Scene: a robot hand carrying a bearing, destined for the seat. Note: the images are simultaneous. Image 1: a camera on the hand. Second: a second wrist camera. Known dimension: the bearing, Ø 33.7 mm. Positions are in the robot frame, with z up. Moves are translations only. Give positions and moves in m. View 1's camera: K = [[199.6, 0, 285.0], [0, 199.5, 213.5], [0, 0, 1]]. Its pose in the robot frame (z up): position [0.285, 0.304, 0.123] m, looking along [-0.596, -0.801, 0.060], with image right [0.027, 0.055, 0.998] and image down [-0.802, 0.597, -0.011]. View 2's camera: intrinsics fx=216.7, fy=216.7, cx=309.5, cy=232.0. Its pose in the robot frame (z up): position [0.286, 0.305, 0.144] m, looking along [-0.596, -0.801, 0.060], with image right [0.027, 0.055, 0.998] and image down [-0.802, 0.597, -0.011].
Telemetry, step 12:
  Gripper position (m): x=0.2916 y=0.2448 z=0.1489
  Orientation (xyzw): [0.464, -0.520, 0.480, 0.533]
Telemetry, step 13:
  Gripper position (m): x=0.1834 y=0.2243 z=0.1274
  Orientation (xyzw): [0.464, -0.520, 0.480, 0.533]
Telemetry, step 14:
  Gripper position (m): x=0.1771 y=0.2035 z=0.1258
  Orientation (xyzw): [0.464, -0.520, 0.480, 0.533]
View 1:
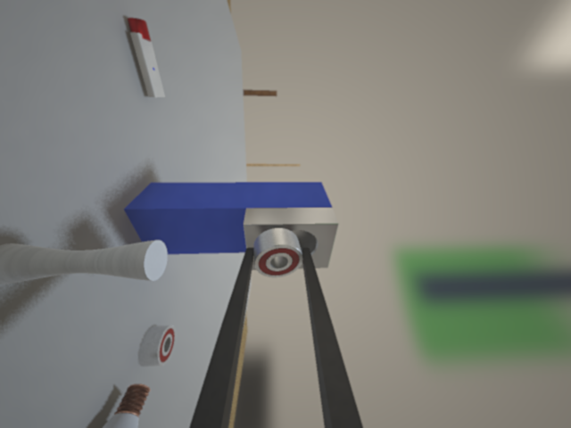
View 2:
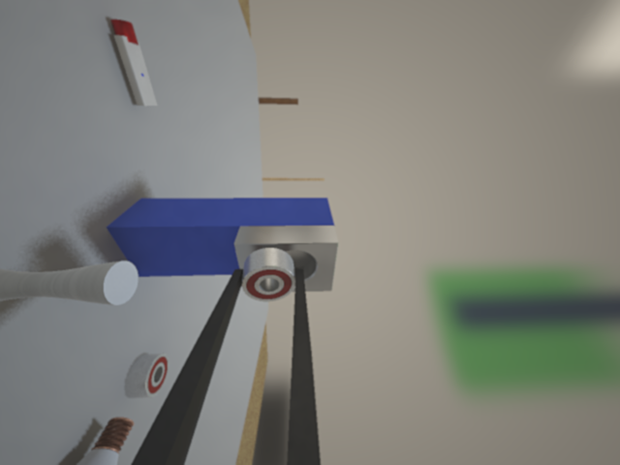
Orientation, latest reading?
[0.464, -0.520, 0.480, 0.533]

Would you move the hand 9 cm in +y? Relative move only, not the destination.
x=0.0000 y=0.0900 z=0.0000
